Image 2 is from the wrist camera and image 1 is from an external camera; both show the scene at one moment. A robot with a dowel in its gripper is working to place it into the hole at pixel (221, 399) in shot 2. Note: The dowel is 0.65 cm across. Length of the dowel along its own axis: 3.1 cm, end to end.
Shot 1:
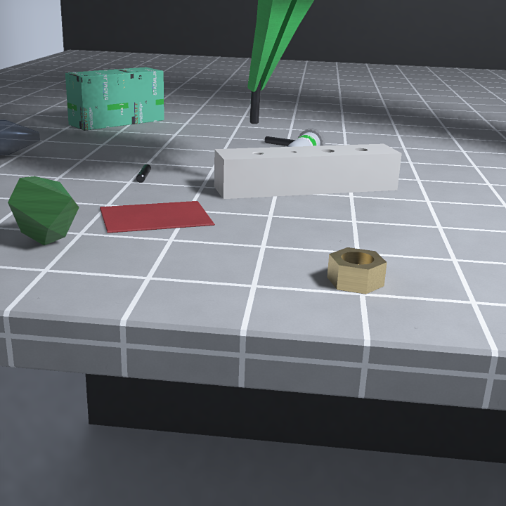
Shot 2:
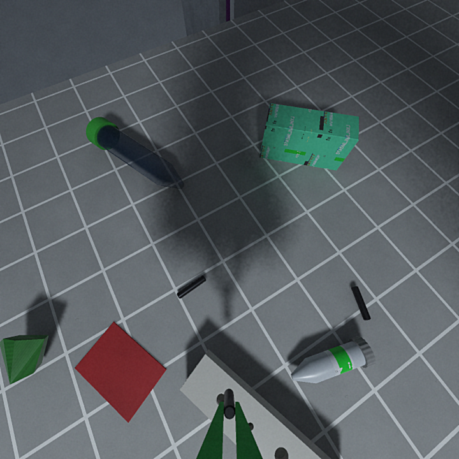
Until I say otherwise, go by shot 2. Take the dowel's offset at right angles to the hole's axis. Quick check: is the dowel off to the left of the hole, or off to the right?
It's off to the right.
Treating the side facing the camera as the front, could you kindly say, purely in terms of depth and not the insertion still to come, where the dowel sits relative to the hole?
In front of it
